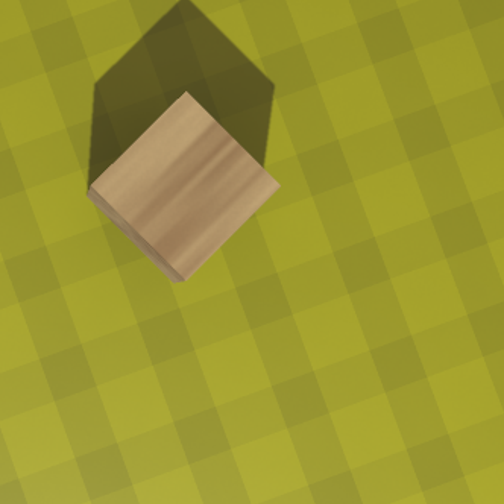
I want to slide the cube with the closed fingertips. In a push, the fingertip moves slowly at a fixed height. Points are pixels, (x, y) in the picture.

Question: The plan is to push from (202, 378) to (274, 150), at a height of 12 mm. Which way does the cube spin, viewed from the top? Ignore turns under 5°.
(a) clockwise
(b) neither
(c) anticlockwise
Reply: c
